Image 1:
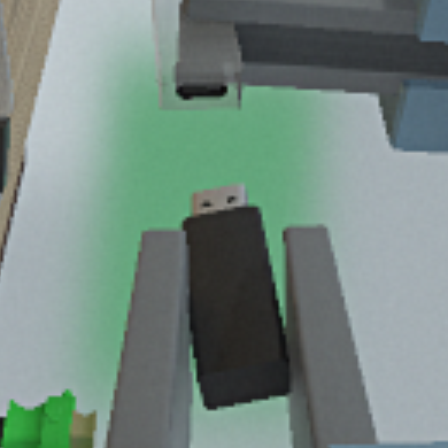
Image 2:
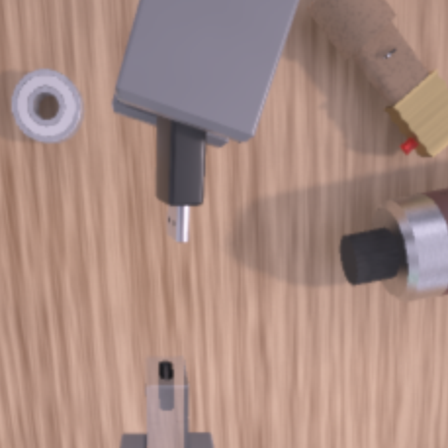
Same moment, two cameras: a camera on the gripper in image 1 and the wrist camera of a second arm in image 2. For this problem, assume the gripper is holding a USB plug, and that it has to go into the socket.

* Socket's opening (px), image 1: (201, 91)
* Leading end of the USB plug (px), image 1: (218, 192)
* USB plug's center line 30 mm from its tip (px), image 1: (242, 362)
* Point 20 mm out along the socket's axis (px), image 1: (213, 170)
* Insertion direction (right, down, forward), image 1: [-0.12, -0.51, 0.85]
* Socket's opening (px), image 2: (166, 369)
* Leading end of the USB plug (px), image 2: (177, 238)
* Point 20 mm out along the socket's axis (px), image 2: (165, 277)
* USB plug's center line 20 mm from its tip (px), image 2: (180, 129)
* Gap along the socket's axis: 27.6 mm
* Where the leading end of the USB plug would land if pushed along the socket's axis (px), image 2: (177, 369)
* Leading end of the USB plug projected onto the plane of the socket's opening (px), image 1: (201, 80)
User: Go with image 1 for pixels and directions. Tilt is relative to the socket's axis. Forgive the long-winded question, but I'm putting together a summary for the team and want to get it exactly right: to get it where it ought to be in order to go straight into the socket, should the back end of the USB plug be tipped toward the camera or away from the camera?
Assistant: Away
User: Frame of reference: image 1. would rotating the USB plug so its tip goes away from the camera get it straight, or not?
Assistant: no
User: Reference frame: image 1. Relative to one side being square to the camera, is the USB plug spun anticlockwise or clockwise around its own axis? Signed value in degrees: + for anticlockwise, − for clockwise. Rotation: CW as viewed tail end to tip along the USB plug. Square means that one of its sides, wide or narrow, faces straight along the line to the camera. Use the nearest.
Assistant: 3
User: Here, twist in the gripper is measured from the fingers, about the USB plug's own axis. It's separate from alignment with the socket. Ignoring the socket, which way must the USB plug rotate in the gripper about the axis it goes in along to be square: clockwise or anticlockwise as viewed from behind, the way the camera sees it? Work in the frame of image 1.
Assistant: clockwise
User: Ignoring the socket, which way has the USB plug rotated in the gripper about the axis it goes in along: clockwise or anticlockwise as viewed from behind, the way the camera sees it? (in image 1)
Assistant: anticlockwise
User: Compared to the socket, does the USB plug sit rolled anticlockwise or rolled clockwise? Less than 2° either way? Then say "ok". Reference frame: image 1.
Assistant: Anticlockwise
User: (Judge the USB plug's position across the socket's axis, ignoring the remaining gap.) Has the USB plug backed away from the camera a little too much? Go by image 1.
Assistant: No
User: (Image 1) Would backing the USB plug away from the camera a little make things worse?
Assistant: No
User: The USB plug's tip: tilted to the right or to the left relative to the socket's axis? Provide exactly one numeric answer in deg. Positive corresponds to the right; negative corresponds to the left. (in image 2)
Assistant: -2
